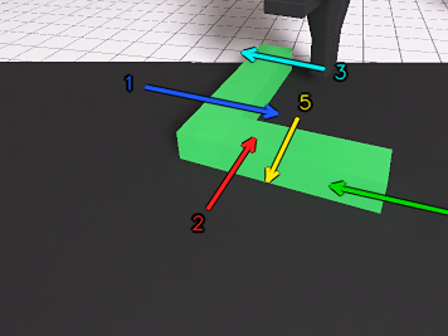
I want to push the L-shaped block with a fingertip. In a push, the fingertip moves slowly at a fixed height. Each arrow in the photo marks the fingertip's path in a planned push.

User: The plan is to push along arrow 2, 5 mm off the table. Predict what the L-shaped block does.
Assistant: It slides along with almost no turn.
